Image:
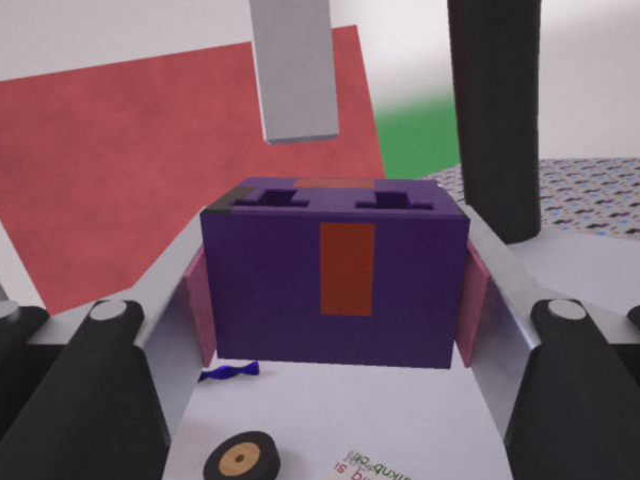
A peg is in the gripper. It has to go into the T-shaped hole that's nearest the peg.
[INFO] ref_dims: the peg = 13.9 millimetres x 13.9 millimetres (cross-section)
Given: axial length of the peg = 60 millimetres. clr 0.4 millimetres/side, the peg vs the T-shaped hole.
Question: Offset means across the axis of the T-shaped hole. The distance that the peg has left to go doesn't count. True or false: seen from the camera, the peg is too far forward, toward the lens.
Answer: False
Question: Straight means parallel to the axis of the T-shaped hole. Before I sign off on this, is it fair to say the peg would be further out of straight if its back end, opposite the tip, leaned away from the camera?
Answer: Yes
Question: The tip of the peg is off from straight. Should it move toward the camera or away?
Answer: away
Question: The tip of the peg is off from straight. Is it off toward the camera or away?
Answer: toward
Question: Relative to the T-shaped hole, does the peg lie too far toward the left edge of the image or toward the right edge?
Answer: It lies too far toward the right edge.
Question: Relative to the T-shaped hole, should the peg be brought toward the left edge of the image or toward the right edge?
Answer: It should be brought toward the left edge.
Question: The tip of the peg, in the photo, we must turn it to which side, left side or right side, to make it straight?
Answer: left
